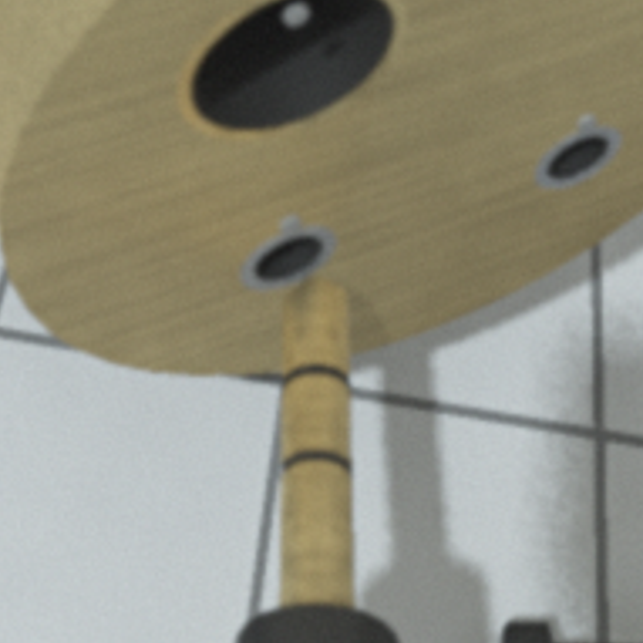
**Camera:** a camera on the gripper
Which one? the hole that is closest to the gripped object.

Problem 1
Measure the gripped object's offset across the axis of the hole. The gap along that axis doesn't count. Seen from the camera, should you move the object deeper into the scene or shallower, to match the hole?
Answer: Shallower

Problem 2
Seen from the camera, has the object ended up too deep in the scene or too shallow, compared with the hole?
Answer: Too deep

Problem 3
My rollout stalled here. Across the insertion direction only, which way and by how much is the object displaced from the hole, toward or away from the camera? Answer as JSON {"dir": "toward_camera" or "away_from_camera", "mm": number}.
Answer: {"dir": "away_from_camera", "mm": 4.2}

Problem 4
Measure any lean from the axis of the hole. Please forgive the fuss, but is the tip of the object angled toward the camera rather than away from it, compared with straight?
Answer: No

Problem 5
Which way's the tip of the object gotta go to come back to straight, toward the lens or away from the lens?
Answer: Toward

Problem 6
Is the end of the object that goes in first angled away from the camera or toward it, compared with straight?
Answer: away

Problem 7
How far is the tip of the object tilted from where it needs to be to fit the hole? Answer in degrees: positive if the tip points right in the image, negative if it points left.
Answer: +19°

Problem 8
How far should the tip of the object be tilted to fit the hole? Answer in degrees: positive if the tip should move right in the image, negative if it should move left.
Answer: -19°

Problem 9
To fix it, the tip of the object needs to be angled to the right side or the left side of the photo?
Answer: It needs to be angled to the left side.

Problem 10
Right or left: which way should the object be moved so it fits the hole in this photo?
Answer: left

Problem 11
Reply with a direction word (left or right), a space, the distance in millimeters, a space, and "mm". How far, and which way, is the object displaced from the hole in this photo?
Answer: right 1.3 mm
